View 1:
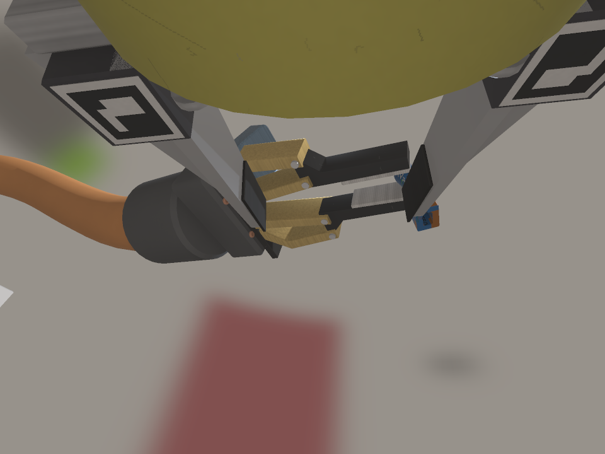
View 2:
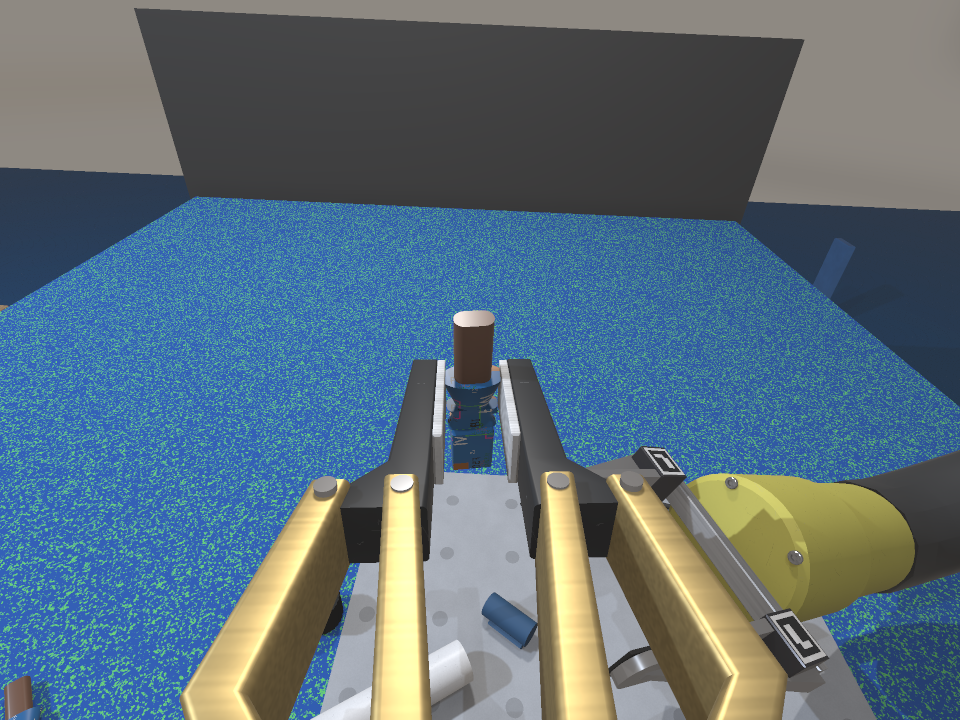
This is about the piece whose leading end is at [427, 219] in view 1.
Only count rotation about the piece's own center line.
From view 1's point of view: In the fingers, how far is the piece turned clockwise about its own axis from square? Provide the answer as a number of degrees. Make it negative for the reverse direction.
5
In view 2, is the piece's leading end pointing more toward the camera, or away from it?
Away
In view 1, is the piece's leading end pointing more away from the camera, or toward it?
Toward
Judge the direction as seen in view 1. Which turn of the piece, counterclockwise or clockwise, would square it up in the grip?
Counterclockwise
